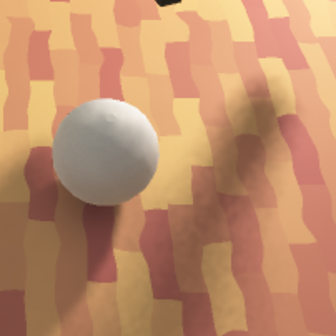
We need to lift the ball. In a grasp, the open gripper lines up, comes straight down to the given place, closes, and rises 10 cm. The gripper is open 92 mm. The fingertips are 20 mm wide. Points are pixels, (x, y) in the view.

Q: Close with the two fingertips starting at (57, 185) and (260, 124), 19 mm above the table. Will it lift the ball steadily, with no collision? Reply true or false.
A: true
